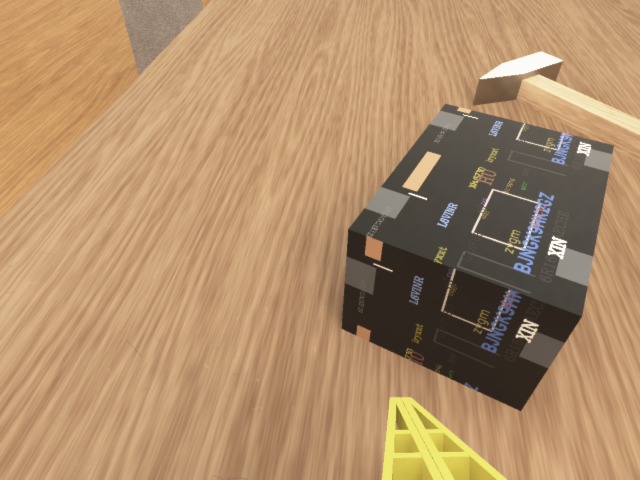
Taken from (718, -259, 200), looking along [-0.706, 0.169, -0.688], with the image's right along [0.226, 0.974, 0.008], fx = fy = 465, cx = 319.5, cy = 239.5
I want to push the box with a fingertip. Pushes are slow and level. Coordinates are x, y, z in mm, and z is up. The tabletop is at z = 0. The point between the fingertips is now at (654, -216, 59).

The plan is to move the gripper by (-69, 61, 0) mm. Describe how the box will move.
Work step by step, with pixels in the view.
The push goes from (400, 406) to (476, 235).
In the view, it goes mostly up.
The center of mass is at (478, 236). Projected to the push's height, it's at (489, 201).
The push's line passes through the center of mass.
Pushing up, through the center of mass, slides it with almost no turn.
Answer: It slides along with almost no turn.

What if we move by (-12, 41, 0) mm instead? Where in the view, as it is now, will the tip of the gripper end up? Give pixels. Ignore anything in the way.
(497, 351)

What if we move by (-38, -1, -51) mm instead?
(353, 383)

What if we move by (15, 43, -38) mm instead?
(511, 469)

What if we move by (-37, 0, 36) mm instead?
(374, 246)

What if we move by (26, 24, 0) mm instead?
(508, 469)

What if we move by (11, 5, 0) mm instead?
(428, 435)

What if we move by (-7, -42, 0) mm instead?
(268, 414)
